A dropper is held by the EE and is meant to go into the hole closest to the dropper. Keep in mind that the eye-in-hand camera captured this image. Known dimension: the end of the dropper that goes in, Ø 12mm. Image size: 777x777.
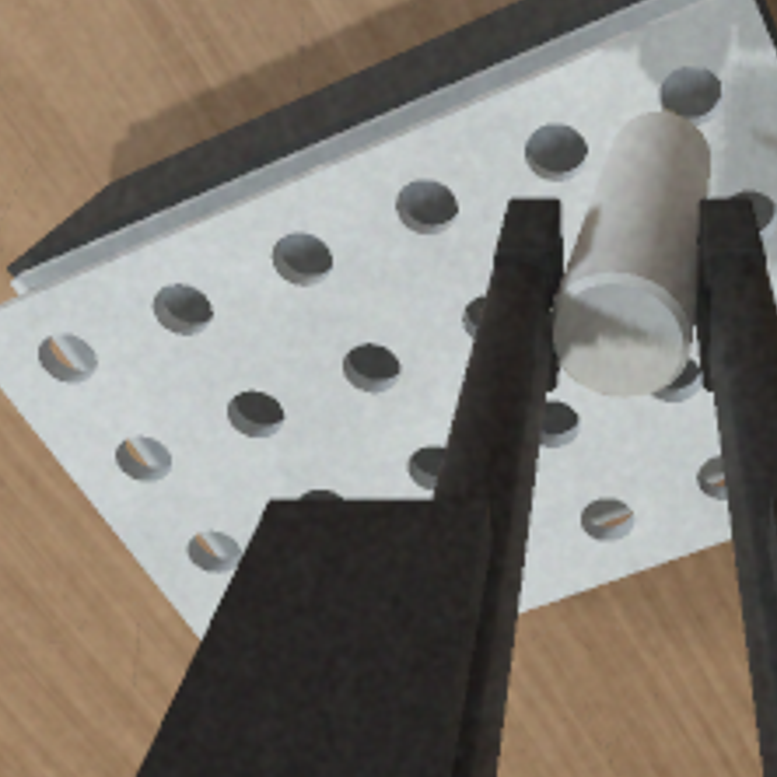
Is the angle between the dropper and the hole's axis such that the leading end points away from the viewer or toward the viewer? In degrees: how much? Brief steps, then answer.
Leading end at (670, 115)
50 mm back along its center line: (642, 236)
If it were straight, that would be at (684, 237)
The difference has a component of 6.2 px toward the viewer
At about 5.97 px/mm, that's 6.2 / 5.97 = 1.0 mm
Its tail end leans asin(1.0 / 50) = 1° that way, so its leading end points away from the viewer
So: Away, 1°
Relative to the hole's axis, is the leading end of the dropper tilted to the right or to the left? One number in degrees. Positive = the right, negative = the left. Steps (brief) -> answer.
Leading end at (670, 115)
50 mm back along its center line: (642, 236)
If it were straight, that would be at (684, 237)
The difference has a component of 41.5 px to the left
At about 6.68 px/mm, that's 41.5 / 6.68 = 6.2 mm
Its tail end leans asin(6.2 / 50) = 7° that way, so its leading end points to the right
So: 7
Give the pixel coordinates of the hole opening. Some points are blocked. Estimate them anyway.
(691, 96)
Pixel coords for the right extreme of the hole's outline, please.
(723, 91)
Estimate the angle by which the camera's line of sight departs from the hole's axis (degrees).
20°
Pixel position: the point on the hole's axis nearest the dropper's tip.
(695, 116)
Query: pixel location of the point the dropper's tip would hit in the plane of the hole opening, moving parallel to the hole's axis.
(668, 96)
